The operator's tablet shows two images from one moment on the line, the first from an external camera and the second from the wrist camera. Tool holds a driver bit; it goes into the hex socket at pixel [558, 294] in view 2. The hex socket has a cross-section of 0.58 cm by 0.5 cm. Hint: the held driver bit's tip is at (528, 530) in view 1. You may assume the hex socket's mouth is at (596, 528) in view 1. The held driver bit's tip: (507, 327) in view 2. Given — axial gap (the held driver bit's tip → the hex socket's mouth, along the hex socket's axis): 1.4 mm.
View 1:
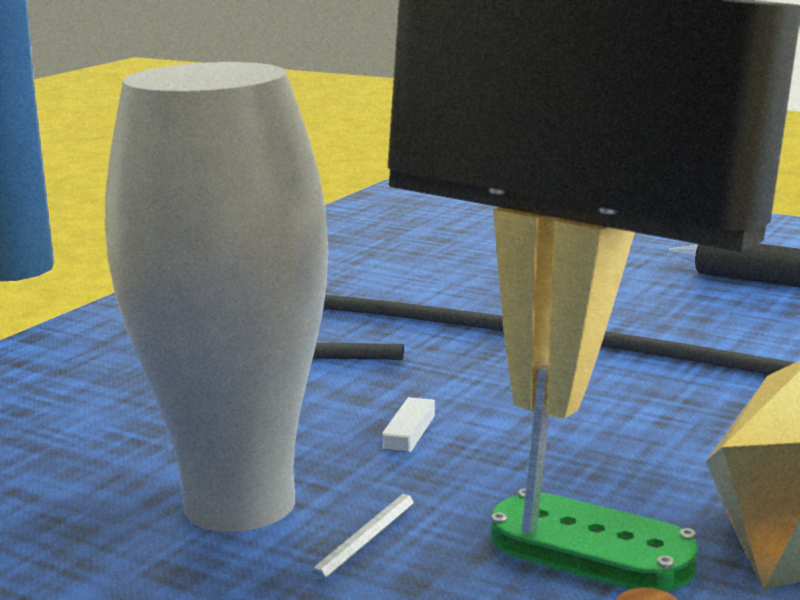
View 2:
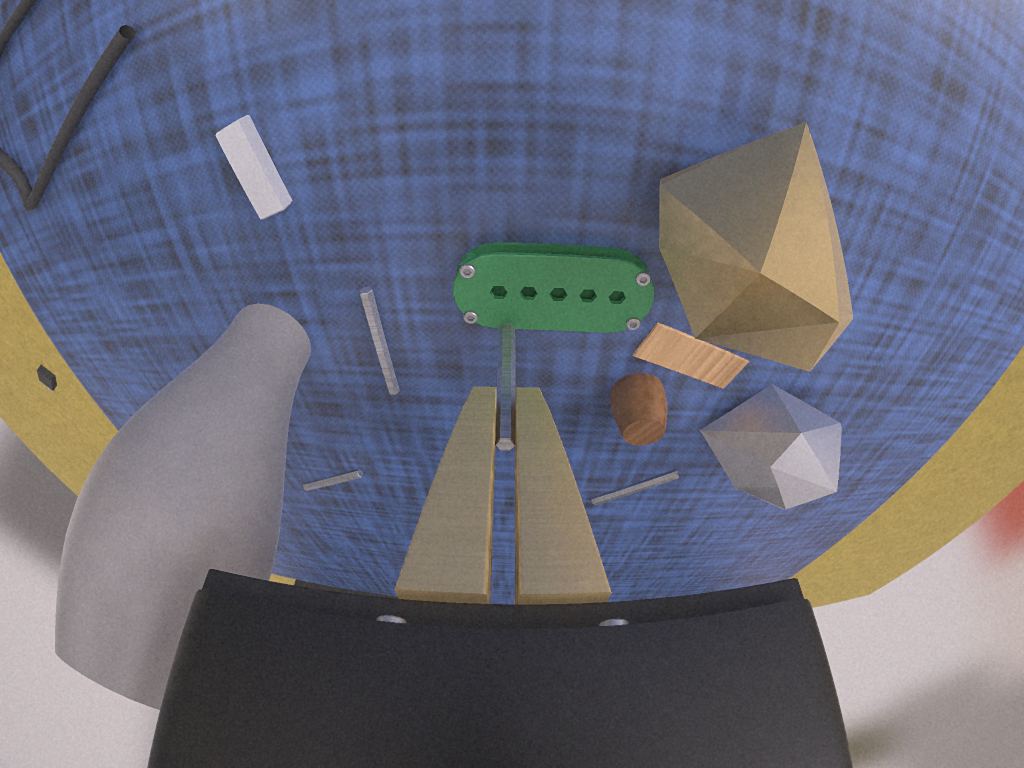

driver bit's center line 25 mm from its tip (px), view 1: (537, 453)
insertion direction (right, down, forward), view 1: [0.03, 0.94, 0.34]
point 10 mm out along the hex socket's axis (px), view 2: (559, 313)
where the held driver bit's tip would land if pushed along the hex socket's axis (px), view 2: (507, 325)
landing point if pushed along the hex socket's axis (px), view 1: (528, 534)
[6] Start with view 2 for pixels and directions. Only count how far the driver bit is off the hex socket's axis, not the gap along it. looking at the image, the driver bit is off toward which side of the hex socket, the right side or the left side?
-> the left side
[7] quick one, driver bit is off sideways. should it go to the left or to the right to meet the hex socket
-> to the right
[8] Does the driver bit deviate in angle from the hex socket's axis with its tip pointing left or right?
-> left
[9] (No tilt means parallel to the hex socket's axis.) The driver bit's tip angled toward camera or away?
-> away
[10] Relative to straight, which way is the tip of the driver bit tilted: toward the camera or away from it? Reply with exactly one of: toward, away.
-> away
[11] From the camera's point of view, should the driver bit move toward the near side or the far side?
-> Toward the near side.
